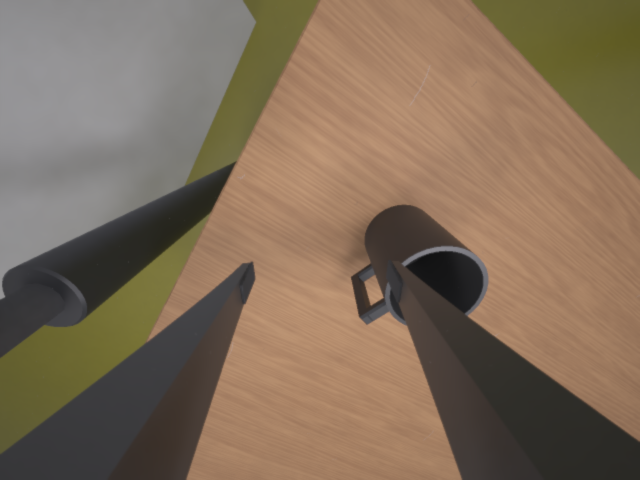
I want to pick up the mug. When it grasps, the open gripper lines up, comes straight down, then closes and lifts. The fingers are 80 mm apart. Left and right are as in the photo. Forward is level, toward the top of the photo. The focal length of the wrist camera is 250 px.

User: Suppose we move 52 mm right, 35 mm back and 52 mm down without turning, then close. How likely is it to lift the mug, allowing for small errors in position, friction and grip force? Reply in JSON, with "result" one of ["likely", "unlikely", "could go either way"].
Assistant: {"result": "likely"}

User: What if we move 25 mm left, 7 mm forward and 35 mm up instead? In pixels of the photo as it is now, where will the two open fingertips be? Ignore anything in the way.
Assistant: [181, 297] and [352, 295]

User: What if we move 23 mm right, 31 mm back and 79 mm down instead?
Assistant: [302, 253] and [387, 252]
